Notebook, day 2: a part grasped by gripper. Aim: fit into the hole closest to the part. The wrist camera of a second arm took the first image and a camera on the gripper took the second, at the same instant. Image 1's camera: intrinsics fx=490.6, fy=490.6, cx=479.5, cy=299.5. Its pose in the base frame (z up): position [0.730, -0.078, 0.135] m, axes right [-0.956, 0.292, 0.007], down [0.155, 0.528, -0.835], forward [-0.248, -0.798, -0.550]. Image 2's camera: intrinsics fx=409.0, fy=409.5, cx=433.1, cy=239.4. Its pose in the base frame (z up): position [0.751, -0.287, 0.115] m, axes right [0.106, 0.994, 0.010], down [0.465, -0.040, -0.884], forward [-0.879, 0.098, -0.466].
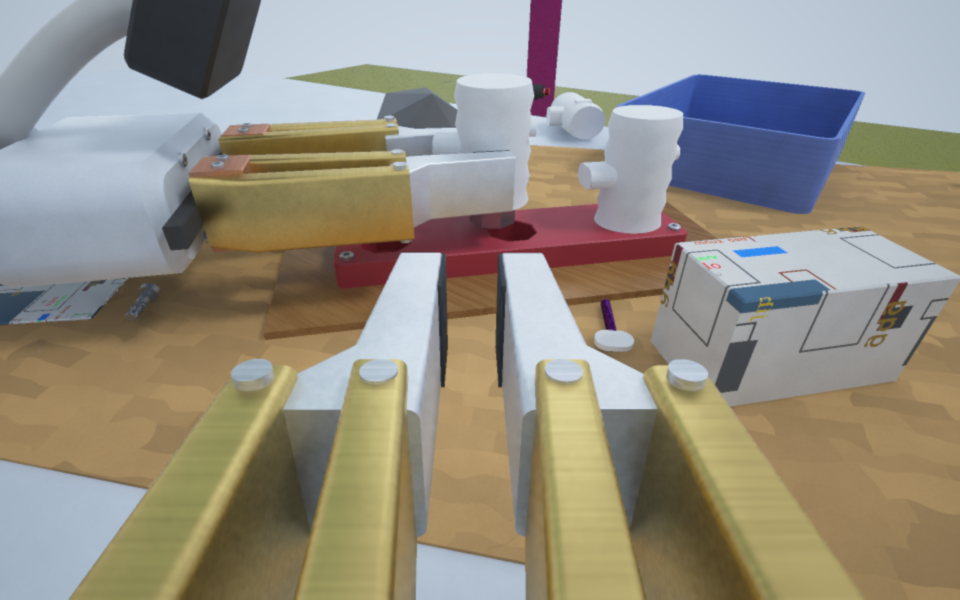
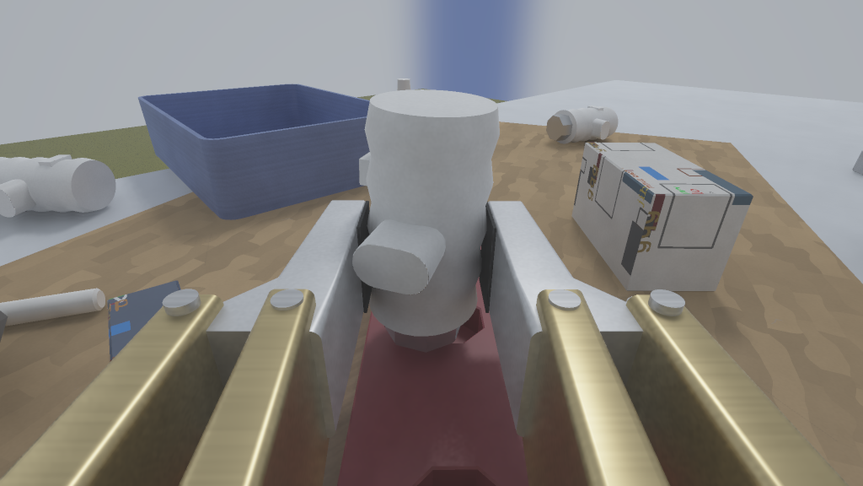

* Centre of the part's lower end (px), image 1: x=492, y=218
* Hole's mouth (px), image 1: x=511, y=230
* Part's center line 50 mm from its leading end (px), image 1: x=493, y=107
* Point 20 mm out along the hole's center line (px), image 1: x=513, y=188
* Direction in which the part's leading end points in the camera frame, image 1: [0.01, 0.81, 0.59]
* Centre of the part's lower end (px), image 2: x=422, y=324
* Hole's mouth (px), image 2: x=445, y=317
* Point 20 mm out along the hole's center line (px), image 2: x=447, y=260
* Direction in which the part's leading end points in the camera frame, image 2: [-0.06, 0.87, 0.48]
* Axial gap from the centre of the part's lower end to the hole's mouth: 3.5 mm
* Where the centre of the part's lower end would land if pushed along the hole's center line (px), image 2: x=422, y=334
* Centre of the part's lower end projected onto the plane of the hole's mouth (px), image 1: x=492, y=225
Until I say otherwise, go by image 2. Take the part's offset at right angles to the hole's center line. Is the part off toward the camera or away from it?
toward
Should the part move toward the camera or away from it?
away
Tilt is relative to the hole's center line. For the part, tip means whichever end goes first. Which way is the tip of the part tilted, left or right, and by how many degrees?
Left, 3 degrees
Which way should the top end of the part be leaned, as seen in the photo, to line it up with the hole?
Left
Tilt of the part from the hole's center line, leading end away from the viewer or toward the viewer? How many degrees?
Away, 1 degree
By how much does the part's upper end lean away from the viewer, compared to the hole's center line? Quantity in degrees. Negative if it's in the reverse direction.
-1
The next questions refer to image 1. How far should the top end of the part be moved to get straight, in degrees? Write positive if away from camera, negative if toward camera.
+3°
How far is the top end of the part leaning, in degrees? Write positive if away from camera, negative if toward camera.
-3°
